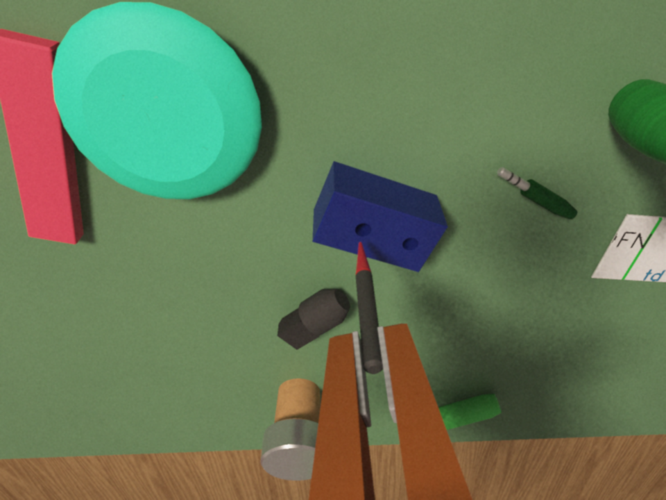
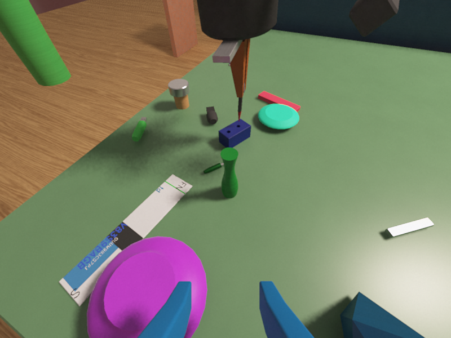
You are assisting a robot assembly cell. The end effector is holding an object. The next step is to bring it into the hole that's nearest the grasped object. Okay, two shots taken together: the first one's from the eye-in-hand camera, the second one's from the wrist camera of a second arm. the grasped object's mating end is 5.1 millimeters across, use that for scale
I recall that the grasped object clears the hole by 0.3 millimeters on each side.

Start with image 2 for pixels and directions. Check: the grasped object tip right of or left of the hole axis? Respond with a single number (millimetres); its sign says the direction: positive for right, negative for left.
0.5

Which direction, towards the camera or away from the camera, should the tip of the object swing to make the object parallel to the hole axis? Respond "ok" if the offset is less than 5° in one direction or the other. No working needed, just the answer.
ok

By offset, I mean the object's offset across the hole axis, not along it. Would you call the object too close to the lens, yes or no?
No

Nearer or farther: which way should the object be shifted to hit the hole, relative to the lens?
Nearer

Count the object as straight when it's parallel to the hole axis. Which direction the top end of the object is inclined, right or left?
It is inclined to the right.

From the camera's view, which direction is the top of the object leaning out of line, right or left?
Right
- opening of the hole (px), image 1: [363, 229]
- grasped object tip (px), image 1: [360, 243]
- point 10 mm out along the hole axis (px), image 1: [365, 247]
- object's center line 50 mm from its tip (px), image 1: [372, 357]
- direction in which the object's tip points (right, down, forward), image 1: [-0.02, -0.59, 0.80]
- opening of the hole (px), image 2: [238, 126]
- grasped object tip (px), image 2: [238, 121]
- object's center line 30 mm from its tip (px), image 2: [240, 102]
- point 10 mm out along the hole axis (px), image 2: [238, 120]
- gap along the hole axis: 7.5 mm
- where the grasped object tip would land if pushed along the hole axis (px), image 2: [238, 125]
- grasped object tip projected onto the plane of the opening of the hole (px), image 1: [359, 230]
